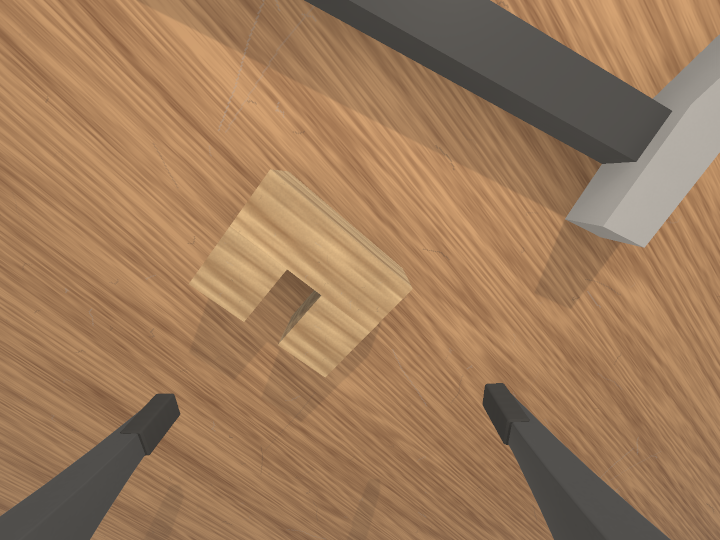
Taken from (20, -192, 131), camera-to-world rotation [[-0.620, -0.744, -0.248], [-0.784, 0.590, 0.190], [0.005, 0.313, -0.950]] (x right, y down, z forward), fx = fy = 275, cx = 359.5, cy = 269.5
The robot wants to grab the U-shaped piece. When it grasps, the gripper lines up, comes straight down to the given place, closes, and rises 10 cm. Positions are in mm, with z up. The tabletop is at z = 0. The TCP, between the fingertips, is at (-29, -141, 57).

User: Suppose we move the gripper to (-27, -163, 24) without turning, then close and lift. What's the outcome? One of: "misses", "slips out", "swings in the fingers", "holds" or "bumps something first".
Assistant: bumps something first

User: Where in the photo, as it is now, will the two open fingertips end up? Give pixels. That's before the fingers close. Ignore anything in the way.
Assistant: (255, 315) and (491, 307)

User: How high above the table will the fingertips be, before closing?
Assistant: 24 mm

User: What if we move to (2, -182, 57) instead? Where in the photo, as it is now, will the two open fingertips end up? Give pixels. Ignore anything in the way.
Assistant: (188, 258) and (556, 246)

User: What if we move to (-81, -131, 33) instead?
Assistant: (283, 442) and (500, 436)
